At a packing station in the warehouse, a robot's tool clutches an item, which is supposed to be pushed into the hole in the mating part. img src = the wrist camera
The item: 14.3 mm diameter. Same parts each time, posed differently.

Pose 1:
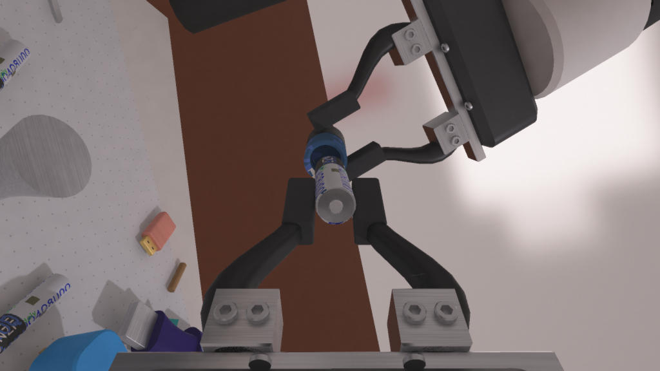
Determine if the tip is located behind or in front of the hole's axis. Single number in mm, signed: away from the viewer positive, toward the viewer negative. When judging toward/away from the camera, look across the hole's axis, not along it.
1.2
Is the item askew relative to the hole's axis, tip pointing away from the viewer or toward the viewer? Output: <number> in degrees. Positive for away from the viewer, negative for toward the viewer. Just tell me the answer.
5
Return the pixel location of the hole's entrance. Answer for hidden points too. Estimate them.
[325, 161]

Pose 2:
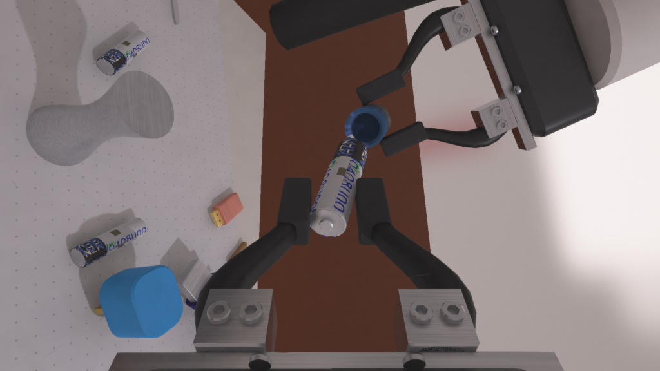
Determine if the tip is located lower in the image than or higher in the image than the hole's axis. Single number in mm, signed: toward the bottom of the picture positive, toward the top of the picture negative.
6.4
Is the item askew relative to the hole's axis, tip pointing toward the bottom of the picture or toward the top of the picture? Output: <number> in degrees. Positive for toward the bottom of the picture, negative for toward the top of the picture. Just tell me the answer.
-20
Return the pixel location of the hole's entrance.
[364, 128]

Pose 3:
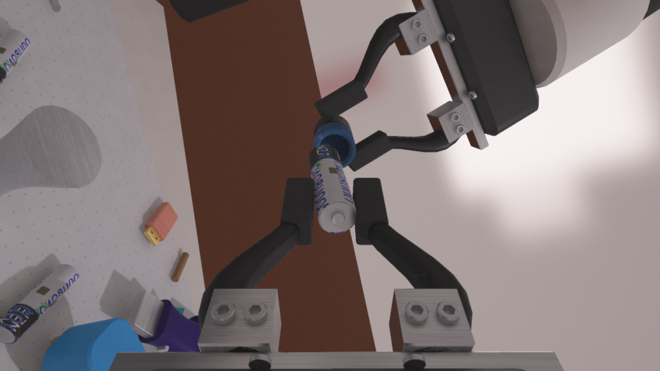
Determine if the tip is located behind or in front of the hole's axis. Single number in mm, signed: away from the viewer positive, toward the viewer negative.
-1.8
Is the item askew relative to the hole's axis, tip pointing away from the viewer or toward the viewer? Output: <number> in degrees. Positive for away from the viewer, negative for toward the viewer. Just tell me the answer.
-6
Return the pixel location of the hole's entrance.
[334, 150]

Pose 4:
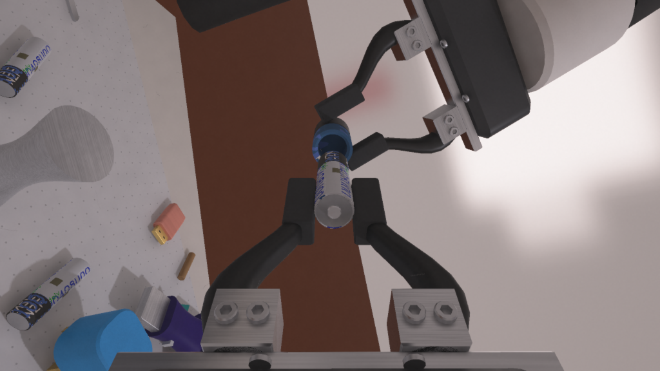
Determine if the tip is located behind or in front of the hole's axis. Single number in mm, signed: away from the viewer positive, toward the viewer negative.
0.0
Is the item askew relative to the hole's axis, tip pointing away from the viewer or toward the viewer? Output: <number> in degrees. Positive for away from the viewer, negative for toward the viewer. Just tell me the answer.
0
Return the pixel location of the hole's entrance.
[332, 149]

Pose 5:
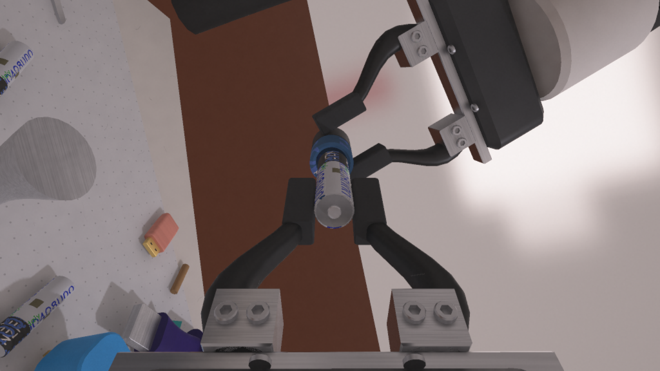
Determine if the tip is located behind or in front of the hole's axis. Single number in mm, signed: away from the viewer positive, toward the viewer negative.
-2.2
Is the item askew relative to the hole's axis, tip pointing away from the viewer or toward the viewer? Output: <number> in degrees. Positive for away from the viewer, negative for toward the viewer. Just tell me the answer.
0
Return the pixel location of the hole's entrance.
[331, 163]

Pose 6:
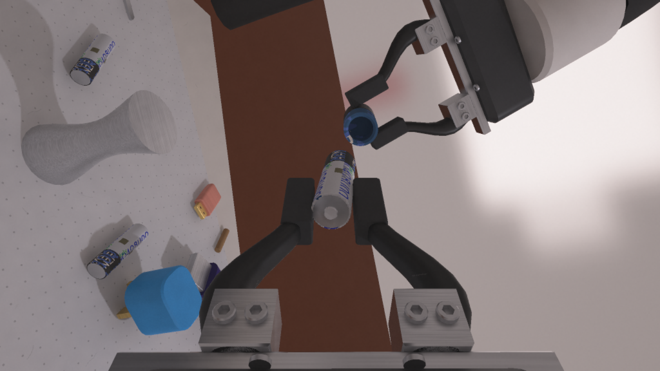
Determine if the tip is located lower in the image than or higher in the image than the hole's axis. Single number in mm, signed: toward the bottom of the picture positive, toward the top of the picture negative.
0.3
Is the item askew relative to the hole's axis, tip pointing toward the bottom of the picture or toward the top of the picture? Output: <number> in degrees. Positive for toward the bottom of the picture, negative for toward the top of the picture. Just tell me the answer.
-1
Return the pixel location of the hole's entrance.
[360, 129]

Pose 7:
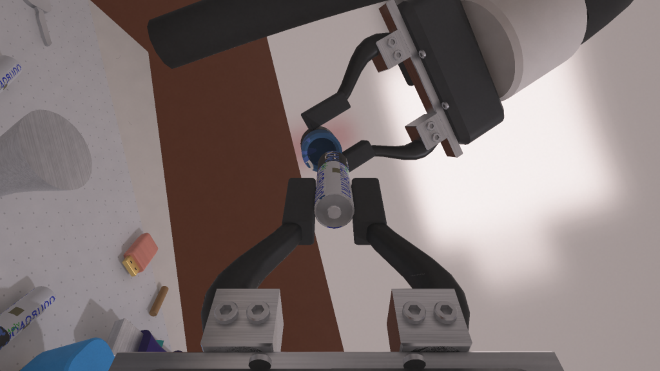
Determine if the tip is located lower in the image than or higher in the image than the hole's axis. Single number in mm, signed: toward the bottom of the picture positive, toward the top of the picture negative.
1.3
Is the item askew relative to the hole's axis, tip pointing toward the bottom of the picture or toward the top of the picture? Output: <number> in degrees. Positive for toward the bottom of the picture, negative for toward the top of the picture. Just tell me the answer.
-7
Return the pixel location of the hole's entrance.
[322, 152]
